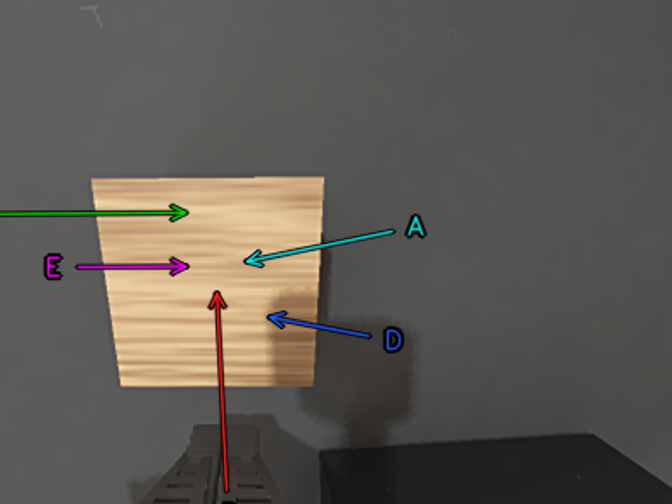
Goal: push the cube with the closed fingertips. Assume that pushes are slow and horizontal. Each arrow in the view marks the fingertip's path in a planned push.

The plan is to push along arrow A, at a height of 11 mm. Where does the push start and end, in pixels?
From (392, 231) to (247, 261)

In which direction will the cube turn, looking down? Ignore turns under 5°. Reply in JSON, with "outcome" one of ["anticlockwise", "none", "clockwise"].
{"outcome": "none"}
